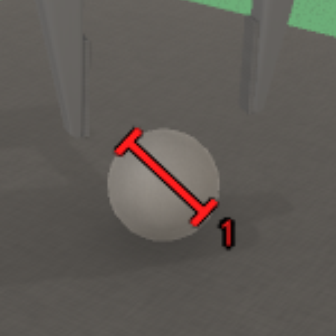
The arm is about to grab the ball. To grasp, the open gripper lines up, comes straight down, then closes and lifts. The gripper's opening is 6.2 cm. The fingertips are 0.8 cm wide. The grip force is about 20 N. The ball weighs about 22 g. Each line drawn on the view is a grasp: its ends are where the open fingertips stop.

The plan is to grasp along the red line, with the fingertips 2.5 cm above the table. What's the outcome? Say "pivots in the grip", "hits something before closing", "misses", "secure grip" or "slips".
secure grip
